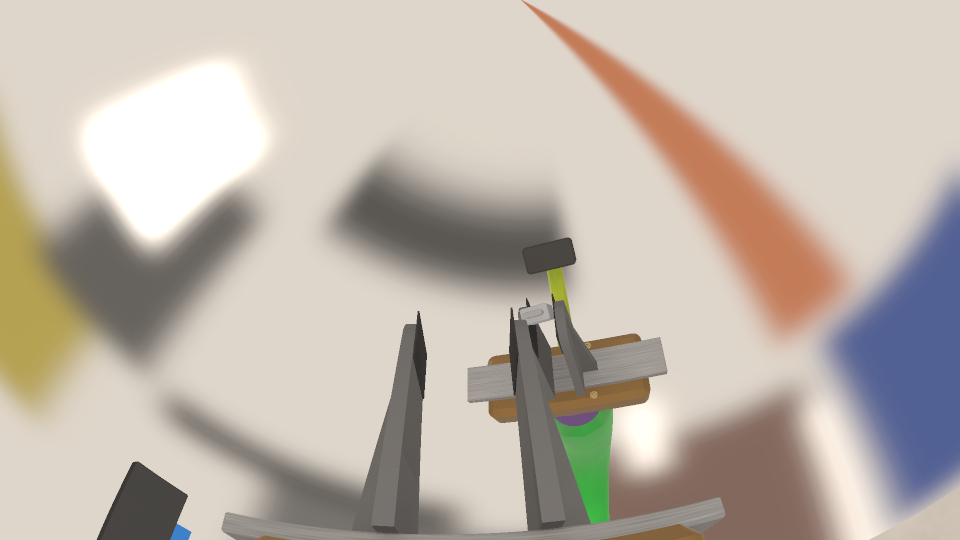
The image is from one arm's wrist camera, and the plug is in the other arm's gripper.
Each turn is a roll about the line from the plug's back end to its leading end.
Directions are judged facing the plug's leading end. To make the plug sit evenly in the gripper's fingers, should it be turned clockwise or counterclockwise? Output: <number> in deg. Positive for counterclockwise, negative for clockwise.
-6
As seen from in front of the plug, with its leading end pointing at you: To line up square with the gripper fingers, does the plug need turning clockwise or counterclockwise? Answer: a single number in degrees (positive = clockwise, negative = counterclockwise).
6
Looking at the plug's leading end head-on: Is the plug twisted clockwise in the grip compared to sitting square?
no
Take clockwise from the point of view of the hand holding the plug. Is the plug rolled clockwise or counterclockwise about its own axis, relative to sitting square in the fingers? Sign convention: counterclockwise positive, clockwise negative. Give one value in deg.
-6
